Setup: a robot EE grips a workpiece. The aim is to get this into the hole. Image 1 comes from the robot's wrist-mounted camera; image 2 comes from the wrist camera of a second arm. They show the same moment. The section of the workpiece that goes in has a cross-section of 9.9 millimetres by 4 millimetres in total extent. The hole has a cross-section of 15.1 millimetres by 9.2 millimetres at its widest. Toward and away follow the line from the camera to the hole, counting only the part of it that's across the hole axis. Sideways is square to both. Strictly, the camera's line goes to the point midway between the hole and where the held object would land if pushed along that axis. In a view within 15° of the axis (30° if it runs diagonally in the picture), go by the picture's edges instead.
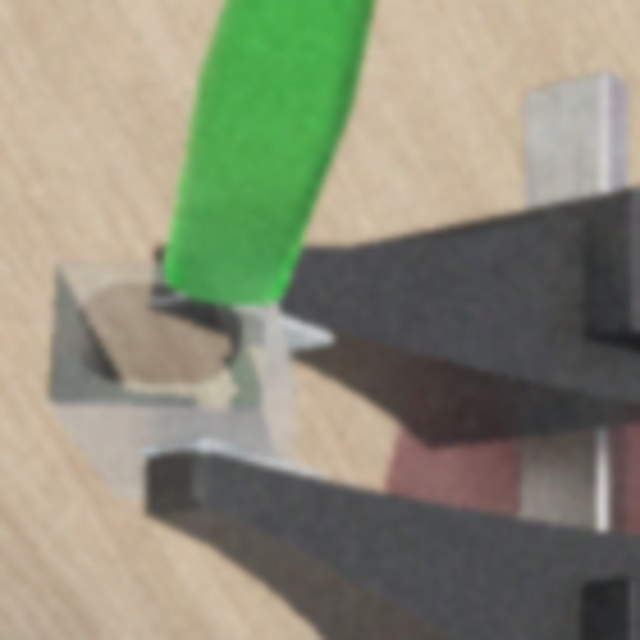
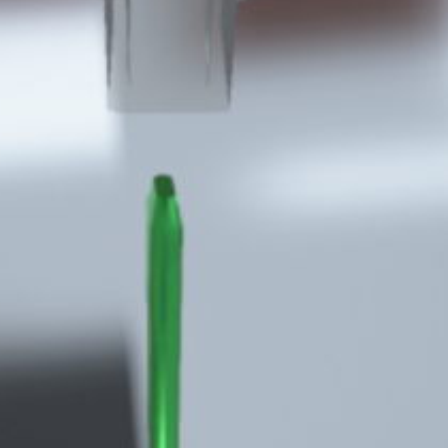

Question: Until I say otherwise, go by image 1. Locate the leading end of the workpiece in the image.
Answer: (220, 289)

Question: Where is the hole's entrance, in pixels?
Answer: (157, 333)

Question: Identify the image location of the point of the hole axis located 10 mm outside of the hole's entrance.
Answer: (142, 299)

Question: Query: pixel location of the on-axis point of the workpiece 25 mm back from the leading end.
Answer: (249, 187)

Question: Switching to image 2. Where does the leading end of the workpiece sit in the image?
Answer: (164, 185)

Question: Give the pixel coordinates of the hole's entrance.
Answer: (167, 66)

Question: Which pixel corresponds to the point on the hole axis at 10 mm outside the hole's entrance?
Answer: (166, 136)

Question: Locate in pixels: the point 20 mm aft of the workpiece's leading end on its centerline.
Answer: (163, 319)

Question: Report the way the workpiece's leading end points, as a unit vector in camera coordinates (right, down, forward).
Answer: [0.01, -0.82, -0.57]

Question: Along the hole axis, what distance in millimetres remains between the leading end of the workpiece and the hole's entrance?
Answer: 12.3 mm

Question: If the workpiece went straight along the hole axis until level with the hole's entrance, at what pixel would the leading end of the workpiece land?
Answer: (165, 99)

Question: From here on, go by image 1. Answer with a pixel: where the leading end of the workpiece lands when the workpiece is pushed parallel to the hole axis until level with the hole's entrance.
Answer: (234, 332)

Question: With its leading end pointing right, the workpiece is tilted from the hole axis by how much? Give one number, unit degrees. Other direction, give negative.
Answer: -9.4

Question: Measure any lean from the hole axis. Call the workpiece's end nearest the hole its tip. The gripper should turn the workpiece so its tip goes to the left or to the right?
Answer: So the tip goes to the right.

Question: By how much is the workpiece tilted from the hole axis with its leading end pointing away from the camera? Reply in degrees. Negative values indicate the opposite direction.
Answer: +4.6

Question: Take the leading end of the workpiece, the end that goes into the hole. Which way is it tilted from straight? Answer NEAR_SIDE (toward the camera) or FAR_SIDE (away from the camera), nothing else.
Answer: FAR_SIDE

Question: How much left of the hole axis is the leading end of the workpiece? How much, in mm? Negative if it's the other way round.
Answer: -6.4

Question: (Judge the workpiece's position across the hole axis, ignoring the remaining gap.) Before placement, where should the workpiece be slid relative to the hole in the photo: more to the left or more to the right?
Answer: It should be slid more to the left.

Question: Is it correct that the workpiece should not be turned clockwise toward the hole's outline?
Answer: Yes

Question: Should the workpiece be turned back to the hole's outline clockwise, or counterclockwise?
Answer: counterclockwise

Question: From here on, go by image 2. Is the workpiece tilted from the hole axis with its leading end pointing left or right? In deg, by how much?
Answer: 0.6 degrees left
